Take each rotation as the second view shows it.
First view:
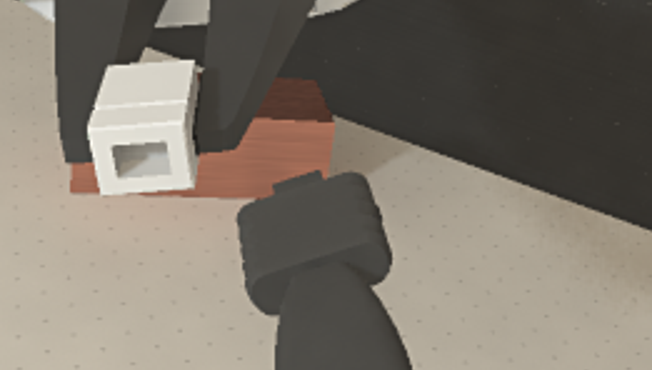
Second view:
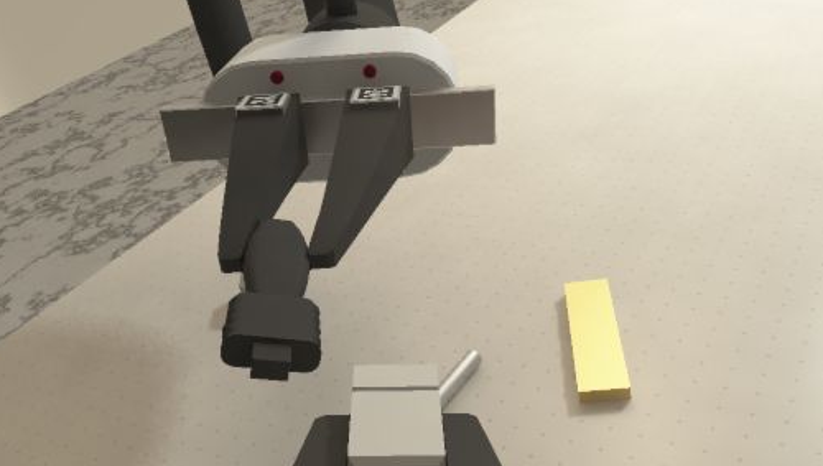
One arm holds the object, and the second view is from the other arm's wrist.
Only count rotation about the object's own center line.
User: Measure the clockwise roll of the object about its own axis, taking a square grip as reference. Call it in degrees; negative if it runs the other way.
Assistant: 15
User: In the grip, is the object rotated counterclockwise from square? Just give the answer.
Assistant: No
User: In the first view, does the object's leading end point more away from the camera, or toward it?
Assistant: Away
